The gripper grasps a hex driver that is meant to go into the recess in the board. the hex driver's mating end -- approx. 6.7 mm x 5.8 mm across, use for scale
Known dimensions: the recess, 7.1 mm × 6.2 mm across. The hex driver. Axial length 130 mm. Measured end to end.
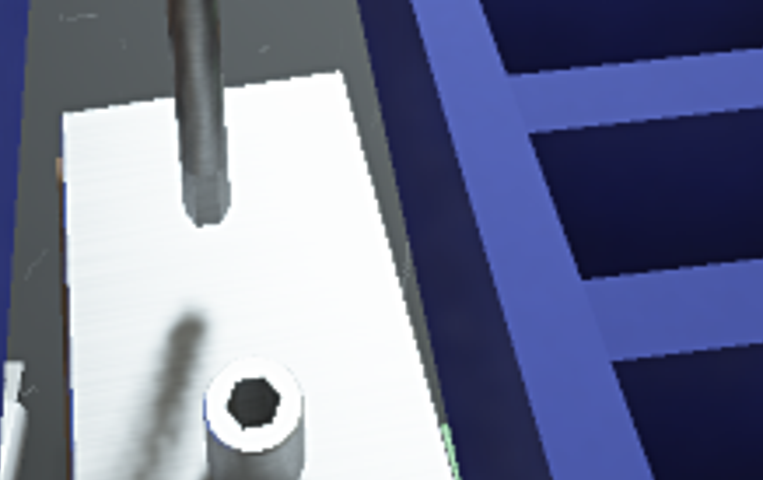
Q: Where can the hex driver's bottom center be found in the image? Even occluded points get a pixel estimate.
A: [207, 210]

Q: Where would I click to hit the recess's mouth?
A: [253, 402]

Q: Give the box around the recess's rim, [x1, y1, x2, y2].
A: [225, 375, 281, 429]

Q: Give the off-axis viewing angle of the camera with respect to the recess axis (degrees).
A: 35

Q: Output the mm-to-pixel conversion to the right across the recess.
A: 8.4

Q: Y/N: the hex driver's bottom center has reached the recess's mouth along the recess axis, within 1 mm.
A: Yes

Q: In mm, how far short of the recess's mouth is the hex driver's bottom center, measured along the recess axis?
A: 0.1 mm

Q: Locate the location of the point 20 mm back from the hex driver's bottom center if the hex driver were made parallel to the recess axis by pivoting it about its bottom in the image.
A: [199, 99]

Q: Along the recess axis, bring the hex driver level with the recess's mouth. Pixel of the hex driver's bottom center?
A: [207, 211]

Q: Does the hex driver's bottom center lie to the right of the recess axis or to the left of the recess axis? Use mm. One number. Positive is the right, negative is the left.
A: -4.1

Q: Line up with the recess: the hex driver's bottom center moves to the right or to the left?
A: Right

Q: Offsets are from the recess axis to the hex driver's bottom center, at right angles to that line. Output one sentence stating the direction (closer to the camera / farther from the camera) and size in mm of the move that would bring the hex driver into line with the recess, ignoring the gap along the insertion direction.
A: Move it 27.4 mm closer to the camera.

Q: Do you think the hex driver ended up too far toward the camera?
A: No

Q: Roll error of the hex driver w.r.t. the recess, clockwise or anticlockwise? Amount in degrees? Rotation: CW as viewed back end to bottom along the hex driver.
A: 3 degrees clockwise

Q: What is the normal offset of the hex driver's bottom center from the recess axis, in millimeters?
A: 27.7
